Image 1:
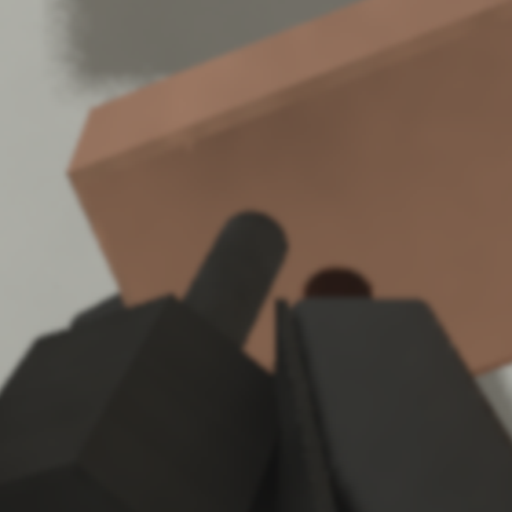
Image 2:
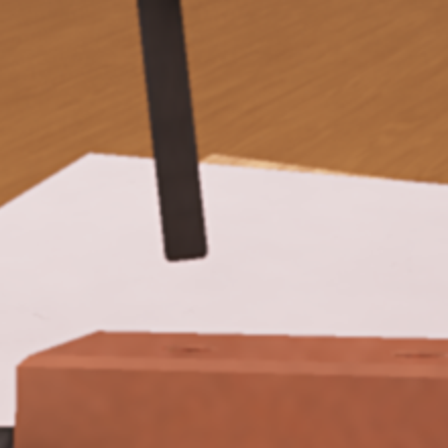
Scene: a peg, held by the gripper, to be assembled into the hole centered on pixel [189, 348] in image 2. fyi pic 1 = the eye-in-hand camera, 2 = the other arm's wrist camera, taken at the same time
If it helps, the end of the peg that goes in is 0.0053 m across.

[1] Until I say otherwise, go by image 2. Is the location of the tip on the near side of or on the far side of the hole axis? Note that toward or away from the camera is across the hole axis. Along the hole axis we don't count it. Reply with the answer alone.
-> Far side
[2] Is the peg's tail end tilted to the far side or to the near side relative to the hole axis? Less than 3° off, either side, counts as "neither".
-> Far side
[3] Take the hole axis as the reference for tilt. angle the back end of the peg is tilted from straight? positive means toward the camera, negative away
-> -4°
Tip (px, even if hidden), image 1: (254, 241)
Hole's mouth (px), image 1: (338, 303)
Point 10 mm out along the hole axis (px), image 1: (337, 352)
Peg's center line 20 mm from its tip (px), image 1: (202, 344)
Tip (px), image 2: (187, 260)
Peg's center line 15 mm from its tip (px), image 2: (173, 133)
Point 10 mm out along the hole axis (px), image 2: (190, 255)
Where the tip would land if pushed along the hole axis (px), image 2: (186, 338)
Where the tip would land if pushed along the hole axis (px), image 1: (259, 202)
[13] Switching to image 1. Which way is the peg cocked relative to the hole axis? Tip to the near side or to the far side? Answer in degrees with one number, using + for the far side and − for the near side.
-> -1
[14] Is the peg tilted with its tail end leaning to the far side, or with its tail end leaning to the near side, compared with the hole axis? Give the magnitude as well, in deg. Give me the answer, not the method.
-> 1° to the far side
